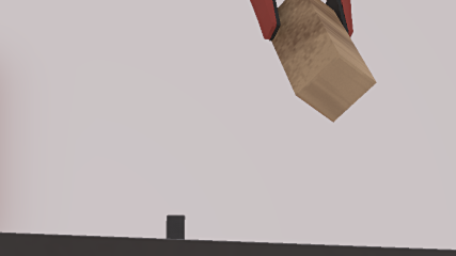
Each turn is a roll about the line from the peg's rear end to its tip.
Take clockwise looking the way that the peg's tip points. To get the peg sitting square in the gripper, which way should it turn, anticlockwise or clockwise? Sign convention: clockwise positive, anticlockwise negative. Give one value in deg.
28

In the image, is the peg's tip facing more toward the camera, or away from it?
Toward

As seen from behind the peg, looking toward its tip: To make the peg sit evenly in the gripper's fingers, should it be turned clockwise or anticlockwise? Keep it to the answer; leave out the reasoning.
Clockwise
